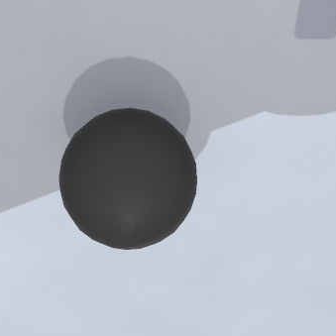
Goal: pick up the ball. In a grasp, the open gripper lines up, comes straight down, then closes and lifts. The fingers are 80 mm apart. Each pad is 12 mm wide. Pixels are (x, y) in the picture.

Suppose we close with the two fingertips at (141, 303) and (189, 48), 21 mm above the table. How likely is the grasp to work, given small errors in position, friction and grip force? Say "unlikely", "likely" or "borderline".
borderline
